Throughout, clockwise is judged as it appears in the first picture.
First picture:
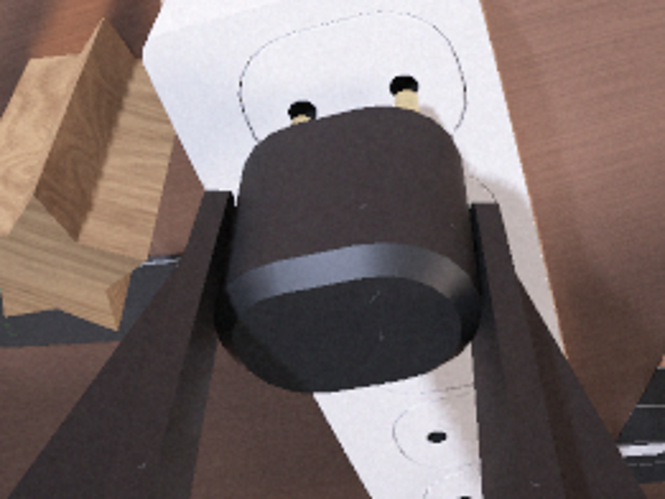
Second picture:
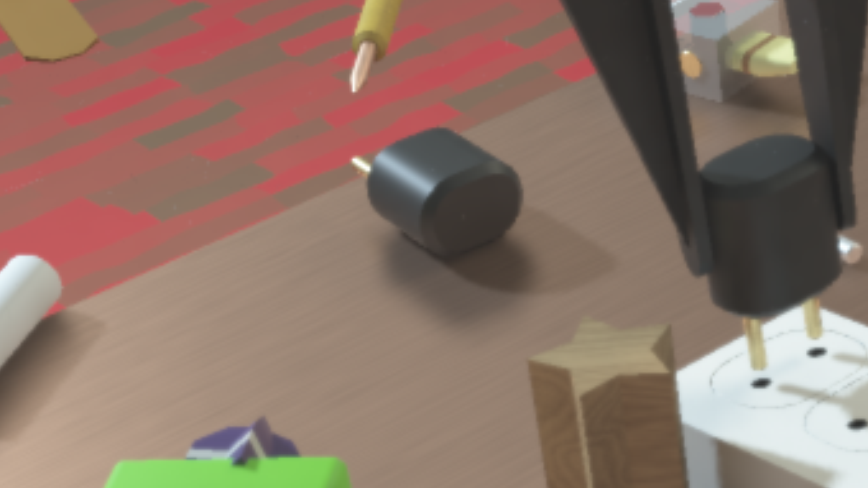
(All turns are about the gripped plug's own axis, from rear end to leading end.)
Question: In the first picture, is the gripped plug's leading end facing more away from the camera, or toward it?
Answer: Away
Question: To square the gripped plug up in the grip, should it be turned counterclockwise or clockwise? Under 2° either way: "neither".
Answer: Clockwise
